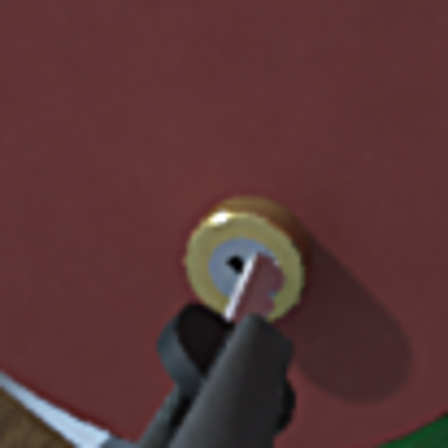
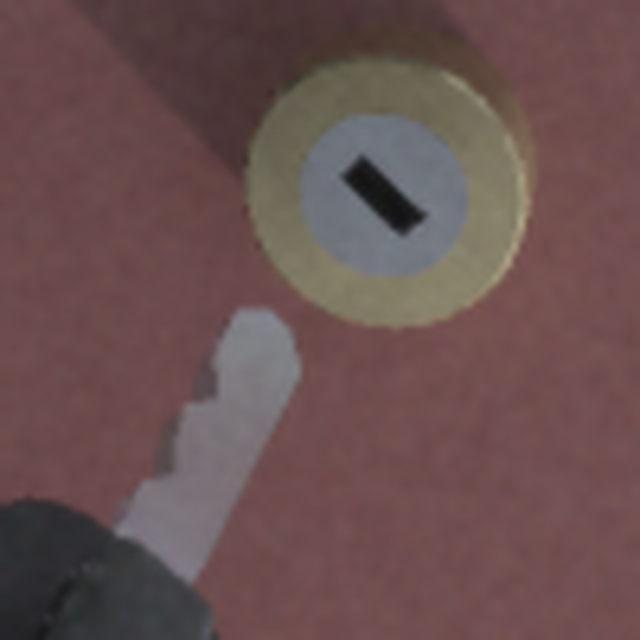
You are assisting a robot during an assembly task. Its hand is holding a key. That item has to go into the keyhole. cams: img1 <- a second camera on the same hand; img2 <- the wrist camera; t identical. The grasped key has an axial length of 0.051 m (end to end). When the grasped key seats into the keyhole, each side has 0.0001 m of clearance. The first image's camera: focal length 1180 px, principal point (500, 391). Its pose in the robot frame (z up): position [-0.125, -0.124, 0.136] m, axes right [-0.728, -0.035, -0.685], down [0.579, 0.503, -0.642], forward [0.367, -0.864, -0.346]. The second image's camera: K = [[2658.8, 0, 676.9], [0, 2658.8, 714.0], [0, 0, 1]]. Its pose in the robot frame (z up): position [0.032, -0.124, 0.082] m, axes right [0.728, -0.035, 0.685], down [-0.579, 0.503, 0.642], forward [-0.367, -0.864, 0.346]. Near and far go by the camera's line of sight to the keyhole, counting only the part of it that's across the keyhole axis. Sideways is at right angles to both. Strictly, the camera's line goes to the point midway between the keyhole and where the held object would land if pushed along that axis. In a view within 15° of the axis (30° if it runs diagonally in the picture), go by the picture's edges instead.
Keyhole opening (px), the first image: (245, 270)
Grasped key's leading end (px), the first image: (269, 264)
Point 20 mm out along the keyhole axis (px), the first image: (216, 324)
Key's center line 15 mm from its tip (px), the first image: (256, 297)
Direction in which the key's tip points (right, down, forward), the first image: [-0.06, -0.43, 0.90]
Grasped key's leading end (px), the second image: (269, 330)
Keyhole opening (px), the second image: (383, 196)
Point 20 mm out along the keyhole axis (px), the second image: (343, 299)
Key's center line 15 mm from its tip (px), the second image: (211, 436)
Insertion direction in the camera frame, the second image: [0.04, -0.50, 0.86]
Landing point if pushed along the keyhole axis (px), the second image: (293, 275)
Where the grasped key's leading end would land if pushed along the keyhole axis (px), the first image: (282, 238)
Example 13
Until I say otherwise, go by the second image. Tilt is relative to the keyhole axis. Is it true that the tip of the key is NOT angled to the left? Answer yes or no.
yes
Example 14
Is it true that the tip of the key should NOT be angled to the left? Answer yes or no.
no
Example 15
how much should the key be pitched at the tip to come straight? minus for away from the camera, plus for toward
-6.7°
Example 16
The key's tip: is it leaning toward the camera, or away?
toward
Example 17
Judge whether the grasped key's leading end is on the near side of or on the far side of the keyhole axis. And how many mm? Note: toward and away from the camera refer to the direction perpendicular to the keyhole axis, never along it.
8 mm to the far side
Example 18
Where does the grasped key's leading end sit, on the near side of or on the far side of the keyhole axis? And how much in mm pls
8 mm to the far side
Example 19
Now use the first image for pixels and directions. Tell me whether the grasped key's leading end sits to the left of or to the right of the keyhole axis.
Right
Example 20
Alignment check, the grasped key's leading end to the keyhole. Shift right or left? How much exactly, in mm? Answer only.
3 mm left
